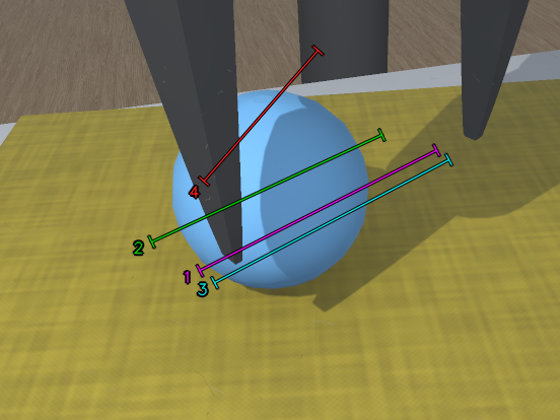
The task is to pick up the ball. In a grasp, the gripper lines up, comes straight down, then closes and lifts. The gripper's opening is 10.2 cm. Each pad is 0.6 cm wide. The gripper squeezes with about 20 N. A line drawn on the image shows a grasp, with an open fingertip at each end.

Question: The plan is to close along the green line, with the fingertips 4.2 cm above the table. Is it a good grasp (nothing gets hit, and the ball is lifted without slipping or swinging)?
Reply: Yes
